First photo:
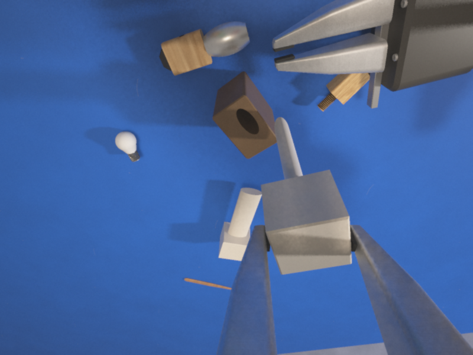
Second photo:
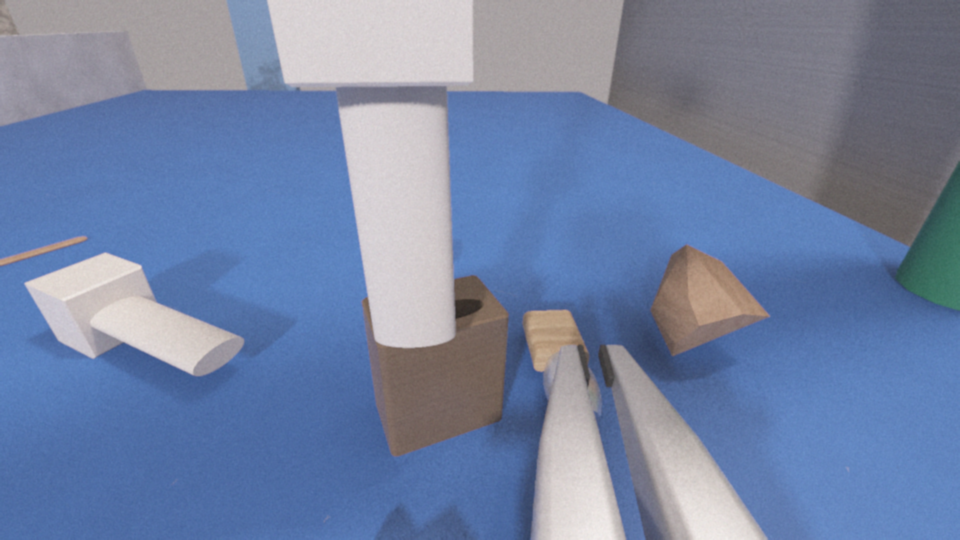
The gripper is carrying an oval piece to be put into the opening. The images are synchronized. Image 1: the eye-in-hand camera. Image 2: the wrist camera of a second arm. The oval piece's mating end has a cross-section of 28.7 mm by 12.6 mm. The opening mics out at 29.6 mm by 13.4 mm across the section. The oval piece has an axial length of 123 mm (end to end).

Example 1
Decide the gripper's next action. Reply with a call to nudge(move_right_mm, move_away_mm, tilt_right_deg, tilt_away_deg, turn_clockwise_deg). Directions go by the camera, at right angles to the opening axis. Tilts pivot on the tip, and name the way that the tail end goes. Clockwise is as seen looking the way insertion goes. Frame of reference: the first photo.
nudge(-28.4, -10.3, 0, -1, -20)

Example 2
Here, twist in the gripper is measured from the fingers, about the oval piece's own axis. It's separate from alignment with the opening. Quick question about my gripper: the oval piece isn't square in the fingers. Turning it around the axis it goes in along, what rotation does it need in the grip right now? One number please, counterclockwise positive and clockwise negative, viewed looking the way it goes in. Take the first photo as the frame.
-15°

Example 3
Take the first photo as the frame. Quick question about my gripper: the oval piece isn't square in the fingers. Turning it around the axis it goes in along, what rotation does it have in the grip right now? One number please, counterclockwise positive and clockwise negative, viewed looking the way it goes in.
15°

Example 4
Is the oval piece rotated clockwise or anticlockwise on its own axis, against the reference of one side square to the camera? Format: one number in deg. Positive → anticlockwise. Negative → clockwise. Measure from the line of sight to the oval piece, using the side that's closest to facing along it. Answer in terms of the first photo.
-1
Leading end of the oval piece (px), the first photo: (282, 131)
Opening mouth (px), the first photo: (247, 121)
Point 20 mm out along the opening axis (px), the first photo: (248, 133)
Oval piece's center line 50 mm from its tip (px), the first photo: (290, 166)
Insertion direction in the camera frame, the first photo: [0.01, -0.62, 0.78]
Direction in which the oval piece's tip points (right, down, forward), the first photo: [0.00, -0.64, 0.77]
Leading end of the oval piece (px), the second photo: (415, 335)
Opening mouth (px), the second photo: (451, 309)
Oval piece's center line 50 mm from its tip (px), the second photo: (402, 204)
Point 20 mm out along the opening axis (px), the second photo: (450, 269)
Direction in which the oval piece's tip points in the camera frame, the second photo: [0.00, 0.86, 0.51]
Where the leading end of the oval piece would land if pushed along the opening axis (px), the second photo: (416, 353)
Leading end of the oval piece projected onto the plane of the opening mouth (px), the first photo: (281, 126)
